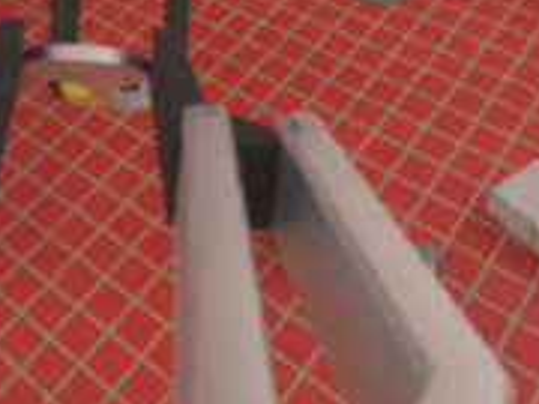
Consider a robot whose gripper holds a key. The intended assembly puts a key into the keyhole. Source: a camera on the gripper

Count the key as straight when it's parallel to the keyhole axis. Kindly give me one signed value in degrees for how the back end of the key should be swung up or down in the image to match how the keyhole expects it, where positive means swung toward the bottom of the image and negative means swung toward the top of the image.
+6°

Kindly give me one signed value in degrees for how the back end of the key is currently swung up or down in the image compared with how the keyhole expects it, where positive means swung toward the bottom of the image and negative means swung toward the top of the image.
-6°

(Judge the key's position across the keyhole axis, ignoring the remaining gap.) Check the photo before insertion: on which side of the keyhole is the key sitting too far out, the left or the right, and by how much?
The left, 3.6 mm

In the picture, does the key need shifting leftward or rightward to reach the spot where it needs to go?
It needs shifting rightward.

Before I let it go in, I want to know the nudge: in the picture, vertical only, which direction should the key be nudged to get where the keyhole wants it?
Up
